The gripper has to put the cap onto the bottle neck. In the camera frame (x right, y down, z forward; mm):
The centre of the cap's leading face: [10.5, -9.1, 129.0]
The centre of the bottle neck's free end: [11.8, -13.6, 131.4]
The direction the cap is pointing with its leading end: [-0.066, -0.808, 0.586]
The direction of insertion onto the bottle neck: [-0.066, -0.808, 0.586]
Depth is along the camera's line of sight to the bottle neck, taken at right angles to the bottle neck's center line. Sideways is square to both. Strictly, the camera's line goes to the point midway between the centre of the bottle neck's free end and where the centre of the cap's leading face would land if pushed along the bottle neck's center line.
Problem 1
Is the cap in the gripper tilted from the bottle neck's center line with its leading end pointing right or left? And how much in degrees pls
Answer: 0°
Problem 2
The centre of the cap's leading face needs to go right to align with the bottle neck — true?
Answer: Yes
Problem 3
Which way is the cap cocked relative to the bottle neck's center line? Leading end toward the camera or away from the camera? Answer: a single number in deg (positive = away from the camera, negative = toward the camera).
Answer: 0
